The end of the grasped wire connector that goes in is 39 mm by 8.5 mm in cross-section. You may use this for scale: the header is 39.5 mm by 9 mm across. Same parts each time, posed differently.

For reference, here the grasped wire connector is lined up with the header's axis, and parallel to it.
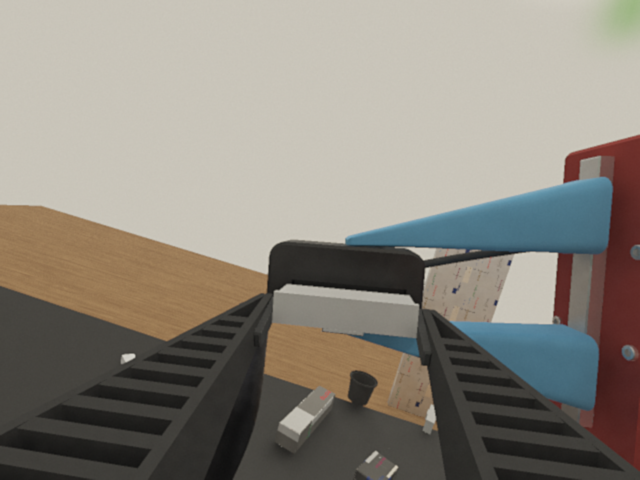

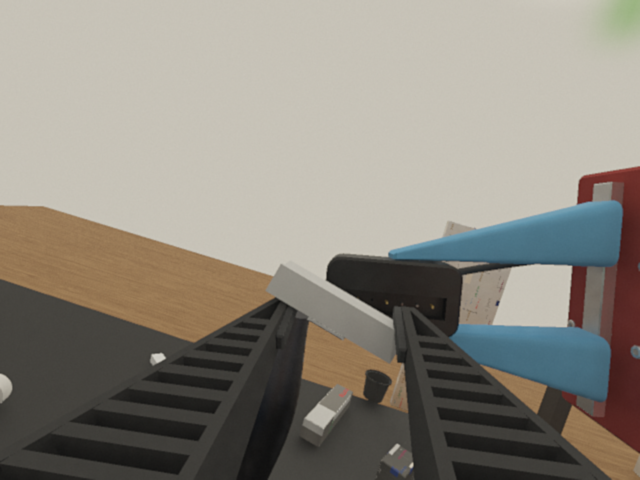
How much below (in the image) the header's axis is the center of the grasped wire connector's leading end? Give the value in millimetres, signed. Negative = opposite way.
-7.4
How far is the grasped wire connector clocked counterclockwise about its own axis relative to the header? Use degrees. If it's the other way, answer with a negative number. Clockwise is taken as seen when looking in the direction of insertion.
-25.8
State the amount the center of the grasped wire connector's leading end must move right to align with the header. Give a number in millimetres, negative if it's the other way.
21.4
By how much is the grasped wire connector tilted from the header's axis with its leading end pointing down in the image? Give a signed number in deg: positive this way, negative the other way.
-0.2
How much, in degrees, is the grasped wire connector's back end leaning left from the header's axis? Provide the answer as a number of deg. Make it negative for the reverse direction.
-2.8

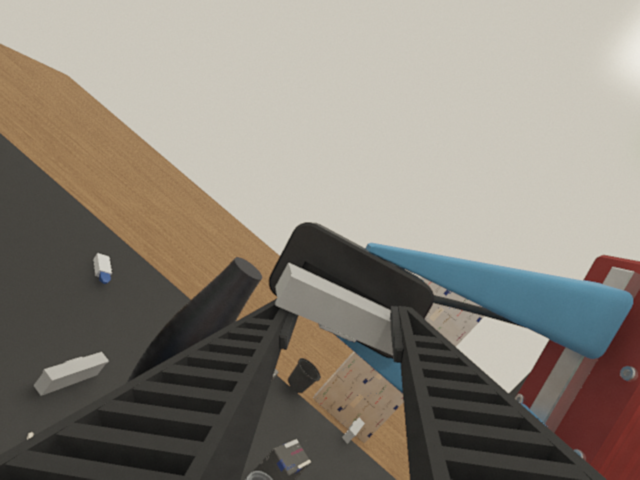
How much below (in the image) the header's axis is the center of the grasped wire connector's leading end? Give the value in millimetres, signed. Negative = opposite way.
-2.1
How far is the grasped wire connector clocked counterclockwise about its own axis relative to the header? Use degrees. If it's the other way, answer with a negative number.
-0.5
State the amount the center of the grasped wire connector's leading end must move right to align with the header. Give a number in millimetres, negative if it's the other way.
3.8
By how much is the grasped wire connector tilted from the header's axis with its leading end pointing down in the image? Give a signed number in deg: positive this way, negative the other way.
-10.8
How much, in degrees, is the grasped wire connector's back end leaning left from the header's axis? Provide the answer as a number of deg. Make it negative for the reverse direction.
-17.0

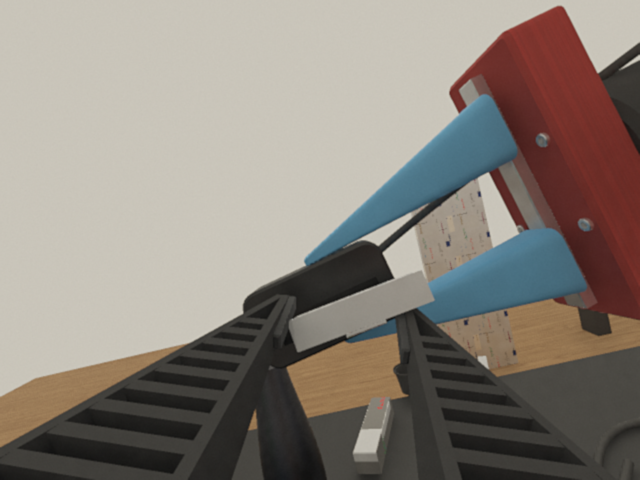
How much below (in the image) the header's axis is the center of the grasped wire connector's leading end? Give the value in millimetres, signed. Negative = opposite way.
-4.1
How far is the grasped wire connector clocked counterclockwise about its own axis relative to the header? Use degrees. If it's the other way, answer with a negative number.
-3.6
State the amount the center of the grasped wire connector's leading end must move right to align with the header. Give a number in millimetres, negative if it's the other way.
-9.5
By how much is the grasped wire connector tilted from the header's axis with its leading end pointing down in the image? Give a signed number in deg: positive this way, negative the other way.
8.0
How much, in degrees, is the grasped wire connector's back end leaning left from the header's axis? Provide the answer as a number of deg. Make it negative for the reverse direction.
3.0

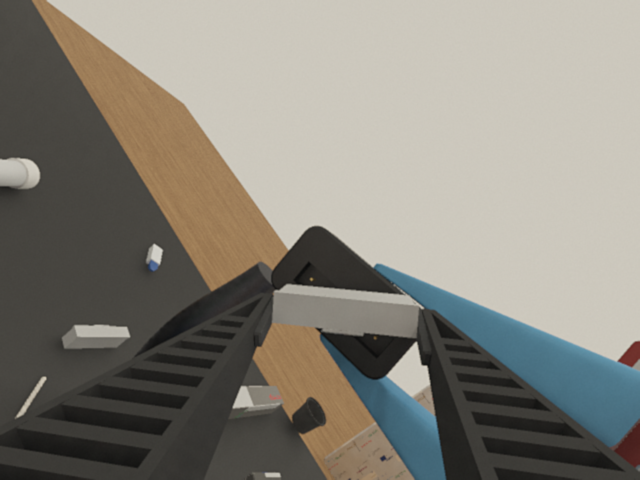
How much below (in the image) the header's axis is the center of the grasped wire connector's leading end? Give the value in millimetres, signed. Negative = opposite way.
-2.0
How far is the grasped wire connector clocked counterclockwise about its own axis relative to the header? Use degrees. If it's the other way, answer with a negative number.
35.3
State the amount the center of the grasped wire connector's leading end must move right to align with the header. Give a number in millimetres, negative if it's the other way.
-3.4
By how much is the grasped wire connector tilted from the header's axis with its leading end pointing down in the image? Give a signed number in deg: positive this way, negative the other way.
-11.0
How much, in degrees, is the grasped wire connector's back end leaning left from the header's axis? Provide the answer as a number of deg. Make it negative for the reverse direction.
-8.0
